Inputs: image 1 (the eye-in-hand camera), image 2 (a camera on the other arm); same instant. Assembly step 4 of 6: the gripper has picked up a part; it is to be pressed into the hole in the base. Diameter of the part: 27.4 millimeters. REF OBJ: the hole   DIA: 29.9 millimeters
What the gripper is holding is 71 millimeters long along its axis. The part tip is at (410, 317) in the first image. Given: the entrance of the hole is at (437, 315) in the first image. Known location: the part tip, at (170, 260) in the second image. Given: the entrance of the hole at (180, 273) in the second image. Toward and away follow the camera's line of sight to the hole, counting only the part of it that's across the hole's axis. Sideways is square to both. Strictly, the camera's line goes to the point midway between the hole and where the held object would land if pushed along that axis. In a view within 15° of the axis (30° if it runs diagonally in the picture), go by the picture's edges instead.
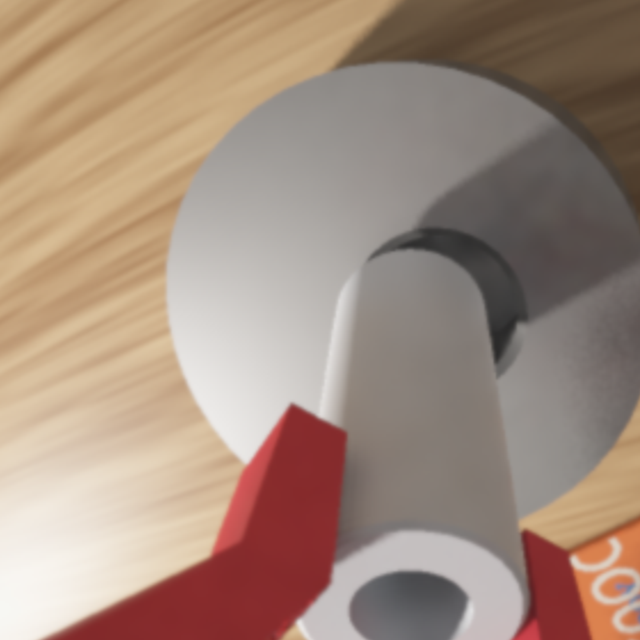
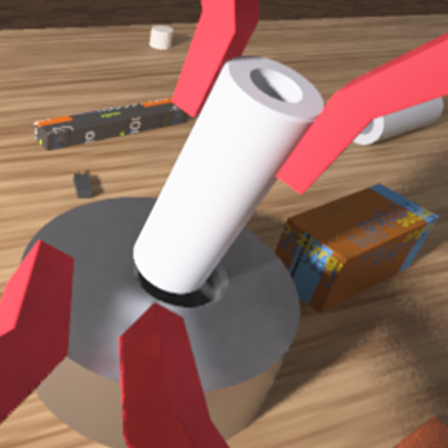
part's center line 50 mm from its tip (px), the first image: (410, 493)
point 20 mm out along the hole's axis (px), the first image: (416, 352)
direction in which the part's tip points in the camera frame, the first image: [0.00, -0.59, 0.81]
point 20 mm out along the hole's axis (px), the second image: (191, 228)
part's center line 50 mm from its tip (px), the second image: (236, 151)
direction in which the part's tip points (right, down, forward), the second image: [-0.26, 0.63, 0.74]
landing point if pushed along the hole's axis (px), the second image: (168, 270)
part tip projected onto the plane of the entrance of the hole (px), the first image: (416, 309)

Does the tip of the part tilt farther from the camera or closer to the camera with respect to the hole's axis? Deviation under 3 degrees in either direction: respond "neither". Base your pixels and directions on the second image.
farther

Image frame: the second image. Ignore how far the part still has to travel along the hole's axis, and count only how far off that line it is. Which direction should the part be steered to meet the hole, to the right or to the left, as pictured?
It should be steered to the right.

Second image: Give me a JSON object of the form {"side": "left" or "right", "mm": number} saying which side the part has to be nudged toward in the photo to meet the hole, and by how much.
{"side": "right", "mm": 4}

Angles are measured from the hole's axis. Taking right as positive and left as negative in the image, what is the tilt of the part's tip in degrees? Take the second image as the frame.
-13°

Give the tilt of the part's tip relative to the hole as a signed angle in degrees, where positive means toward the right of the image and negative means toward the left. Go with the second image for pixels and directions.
-13°

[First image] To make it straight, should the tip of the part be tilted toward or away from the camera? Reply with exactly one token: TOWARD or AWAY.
AWAY

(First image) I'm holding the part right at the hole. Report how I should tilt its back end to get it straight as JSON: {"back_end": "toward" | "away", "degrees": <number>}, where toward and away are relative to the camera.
{"back_end": "toward", "degrees": 2}

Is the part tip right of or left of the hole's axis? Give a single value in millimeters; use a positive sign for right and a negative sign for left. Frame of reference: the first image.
-4
